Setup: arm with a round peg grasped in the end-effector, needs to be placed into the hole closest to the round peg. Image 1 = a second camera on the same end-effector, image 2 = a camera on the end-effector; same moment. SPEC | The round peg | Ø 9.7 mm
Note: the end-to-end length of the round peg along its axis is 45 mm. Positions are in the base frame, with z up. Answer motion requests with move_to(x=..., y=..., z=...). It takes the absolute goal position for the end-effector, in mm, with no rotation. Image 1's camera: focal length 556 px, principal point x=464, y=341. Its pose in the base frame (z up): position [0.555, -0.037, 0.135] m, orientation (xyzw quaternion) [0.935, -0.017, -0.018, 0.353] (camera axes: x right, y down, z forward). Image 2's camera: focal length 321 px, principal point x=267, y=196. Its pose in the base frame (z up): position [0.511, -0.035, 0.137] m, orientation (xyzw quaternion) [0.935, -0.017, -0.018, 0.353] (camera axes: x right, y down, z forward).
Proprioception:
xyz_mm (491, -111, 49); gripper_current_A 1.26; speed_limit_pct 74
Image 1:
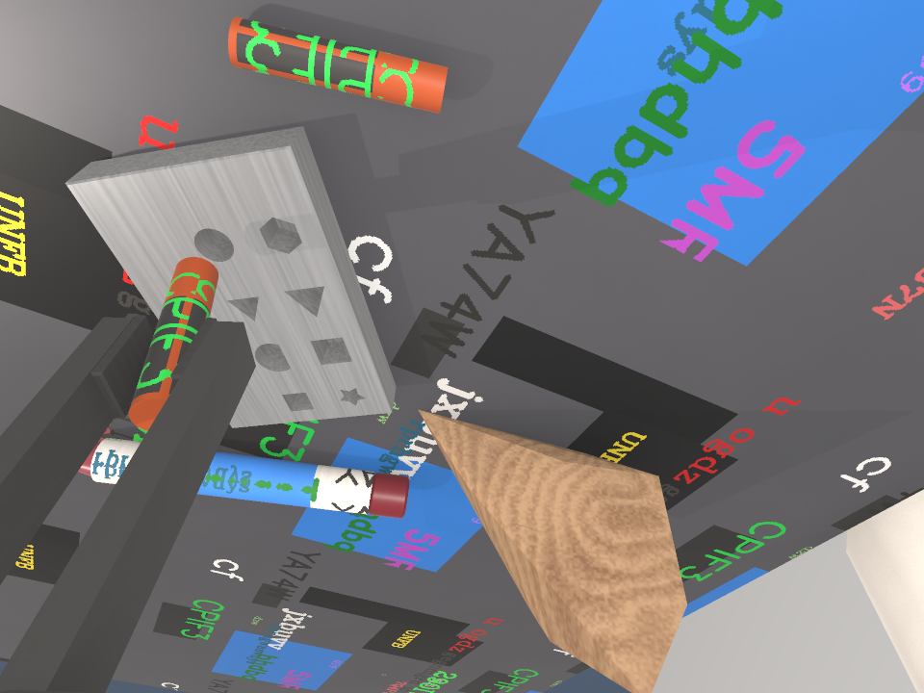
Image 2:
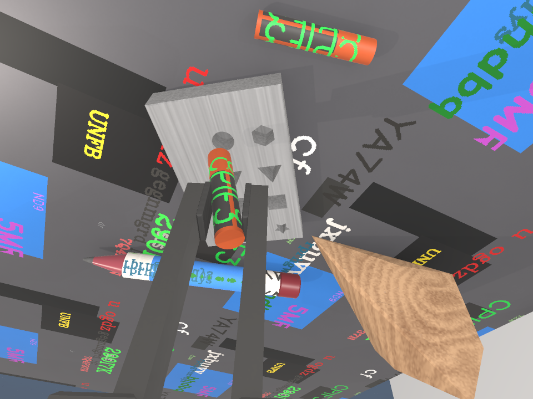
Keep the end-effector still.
move_to(x=491, y=-111, z=49)

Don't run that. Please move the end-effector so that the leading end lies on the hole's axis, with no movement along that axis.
move_to(x=491, y=-110, z=49)
